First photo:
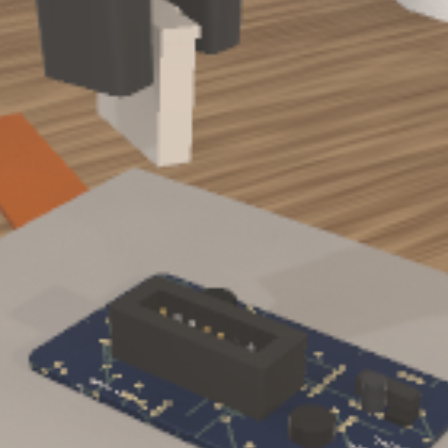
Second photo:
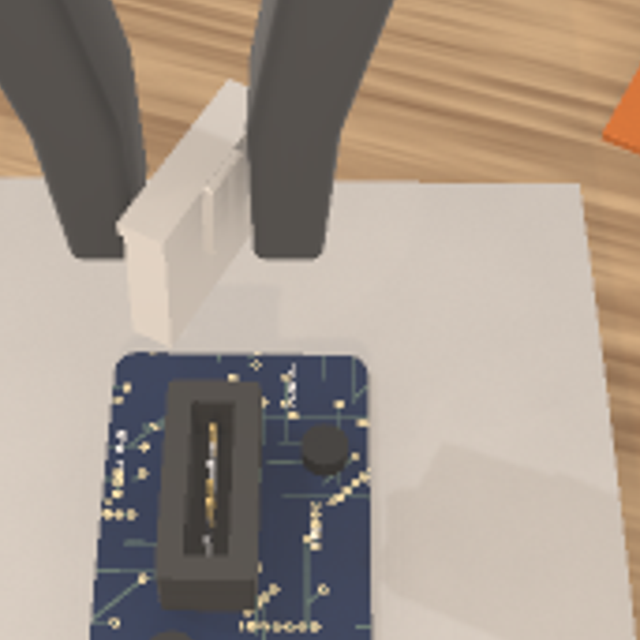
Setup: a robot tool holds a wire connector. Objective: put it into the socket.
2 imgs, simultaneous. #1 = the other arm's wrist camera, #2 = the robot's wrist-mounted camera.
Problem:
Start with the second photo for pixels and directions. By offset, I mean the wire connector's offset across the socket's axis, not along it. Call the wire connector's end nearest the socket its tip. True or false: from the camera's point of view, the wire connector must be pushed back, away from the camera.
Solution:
False
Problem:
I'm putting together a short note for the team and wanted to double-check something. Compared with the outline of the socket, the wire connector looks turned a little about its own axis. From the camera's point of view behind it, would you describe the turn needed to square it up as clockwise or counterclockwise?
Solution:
Counterclockwise
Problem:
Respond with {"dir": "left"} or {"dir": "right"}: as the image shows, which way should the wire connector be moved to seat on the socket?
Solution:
{"dir": "left"}
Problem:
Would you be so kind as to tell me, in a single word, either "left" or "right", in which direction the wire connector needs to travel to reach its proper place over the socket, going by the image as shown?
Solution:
left
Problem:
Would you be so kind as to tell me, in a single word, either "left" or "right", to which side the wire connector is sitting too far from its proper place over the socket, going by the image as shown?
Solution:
right
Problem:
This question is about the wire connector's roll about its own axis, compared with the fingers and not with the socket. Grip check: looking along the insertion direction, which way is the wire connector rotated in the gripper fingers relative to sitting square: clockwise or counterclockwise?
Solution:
Clockwise
